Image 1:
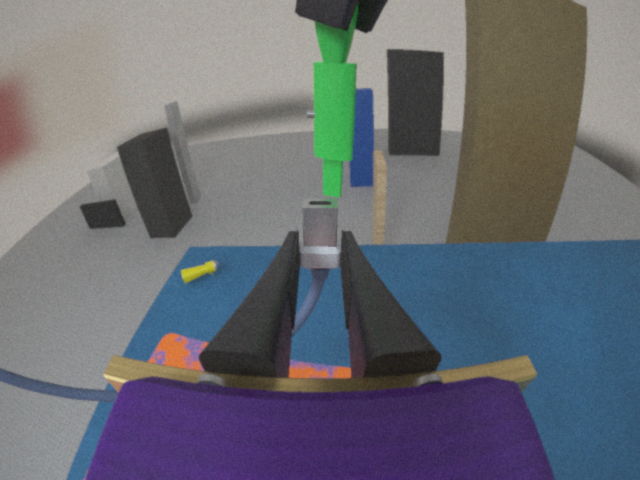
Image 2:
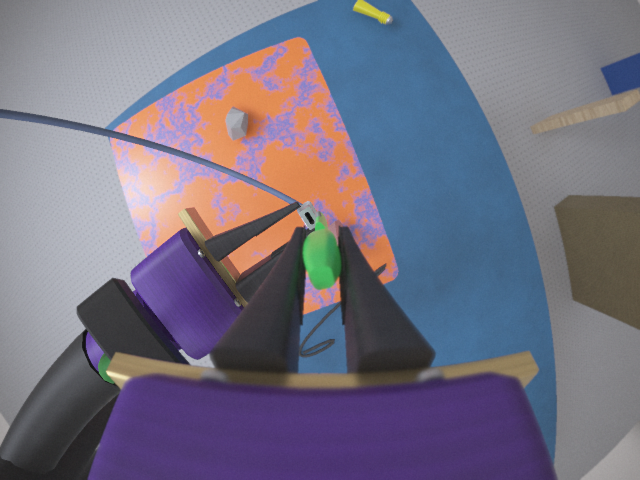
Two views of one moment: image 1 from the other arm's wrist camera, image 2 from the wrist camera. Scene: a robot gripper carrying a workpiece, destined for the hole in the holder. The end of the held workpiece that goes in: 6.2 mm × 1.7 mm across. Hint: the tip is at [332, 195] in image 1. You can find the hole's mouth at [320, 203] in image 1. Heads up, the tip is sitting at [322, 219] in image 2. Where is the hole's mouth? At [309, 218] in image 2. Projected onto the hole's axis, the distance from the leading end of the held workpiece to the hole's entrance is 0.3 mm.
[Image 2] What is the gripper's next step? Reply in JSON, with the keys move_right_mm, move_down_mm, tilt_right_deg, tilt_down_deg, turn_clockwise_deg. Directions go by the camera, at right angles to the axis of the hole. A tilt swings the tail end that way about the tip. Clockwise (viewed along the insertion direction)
{"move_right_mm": -6.4, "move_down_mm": -0.5, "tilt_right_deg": 4, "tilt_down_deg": -2, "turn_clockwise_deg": -17}
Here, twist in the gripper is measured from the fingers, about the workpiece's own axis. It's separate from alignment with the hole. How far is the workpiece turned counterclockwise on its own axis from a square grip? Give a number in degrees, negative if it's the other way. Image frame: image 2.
+14
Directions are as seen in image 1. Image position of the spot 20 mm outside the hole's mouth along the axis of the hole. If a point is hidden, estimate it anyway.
[320, 140]
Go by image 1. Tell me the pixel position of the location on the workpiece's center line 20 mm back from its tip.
[333, 136]
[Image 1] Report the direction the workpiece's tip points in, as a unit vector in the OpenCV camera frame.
[0.00, 0.77, 0.63]
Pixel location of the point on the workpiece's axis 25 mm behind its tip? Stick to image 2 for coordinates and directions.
[322, 228]
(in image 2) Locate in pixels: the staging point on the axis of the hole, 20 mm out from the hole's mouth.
[310, 223]
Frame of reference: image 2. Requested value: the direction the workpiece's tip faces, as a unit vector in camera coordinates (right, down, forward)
[0.01, -0.23, 0.97]
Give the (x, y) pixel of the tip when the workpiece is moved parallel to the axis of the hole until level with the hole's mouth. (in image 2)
[322, 219]
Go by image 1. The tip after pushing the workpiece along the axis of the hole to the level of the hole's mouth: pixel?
[332, 195]
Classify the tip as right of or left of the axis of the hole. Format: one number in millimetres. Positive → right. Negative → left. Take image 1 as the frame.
+3.8
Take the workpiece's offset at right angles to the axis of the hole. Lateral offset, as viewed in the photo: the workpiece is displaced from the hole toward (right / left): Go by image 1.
Right
